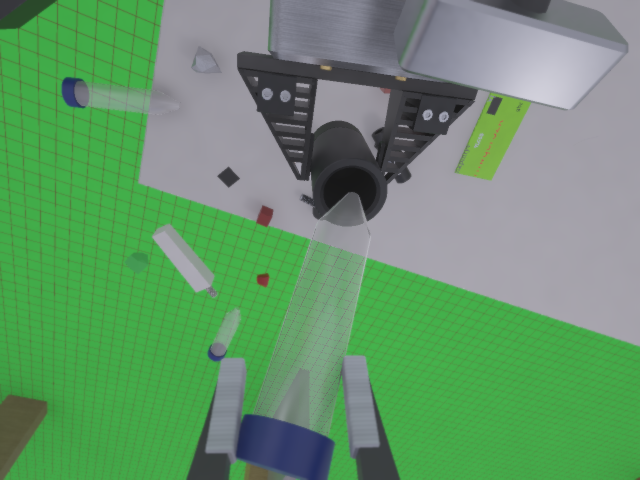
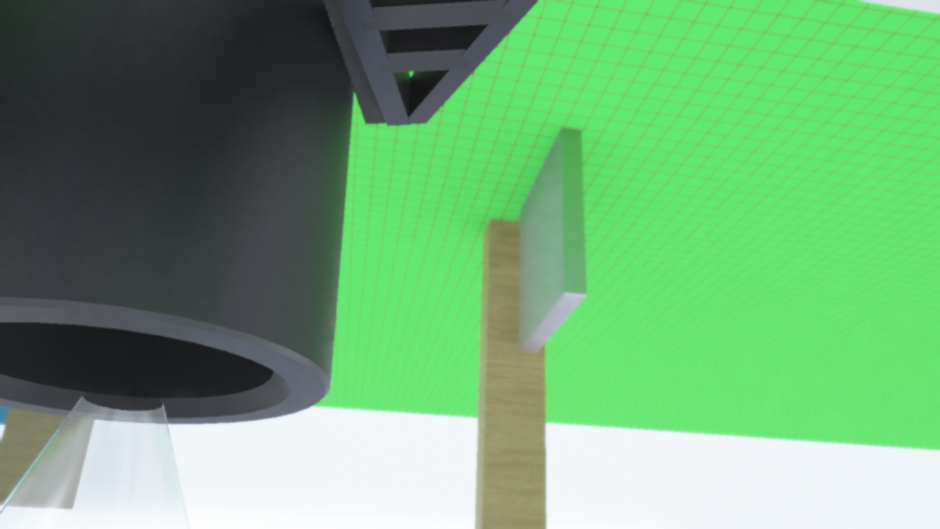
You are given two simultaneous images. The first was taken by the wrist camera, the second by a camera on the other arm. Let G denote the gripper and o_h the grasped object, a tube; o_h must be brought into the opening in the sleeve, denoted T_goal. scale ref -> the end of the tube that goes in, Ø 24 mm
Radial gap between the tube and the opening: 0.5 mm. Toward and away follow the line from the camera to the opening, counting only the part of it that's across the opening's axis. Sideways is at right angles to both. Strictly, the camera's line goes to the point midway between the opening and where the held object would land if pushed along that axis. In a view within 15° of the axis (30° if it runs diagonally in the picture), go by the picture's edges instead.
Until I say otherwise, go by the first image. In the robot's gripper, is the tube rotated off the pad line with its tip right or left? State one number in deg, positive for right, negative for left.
17

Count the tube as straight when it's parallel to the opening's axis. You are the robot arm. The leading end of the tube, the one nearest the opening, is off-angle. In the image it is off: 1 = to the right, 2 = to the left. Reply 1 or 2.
1

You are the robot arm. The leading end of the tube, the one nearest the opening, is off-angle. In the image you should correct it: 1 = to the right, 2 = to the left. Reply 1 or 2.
2

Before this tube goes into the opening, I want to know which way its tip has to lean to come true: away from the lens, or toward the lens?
Away from the lens

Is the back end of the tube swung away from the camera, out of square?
Yes

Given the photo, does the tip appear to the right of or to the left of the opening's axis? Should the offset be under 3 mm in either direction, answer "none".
none

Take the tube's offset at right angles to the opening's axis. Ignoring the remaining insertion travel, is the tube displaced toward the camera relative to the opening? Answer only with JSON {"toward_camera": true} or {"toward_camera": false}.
{"toward_camera": false}

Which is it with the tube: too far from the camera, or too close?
Too far from the camera, 0.7 mm.
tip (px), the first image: (352, 196)
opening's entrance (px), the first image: (350, 194)
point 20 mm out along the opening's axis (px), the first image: (356, 215)
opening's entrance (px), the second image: (113, 380)
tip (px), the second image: (123, 399)
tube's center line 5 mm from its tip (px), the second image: (110, 460)
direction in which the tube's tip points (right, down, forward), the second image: [0.22, -0.98, -0.01]
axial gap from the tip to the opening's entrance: 1.5 mm
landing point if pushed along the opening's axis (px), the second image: (127, 381)
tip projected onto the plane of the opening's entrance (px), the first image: (352, 195)

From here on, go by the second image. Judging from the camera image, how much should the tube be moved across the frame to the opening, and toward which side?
1.0 mm toward the left

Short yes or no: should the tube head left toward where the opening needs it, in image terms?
Yes
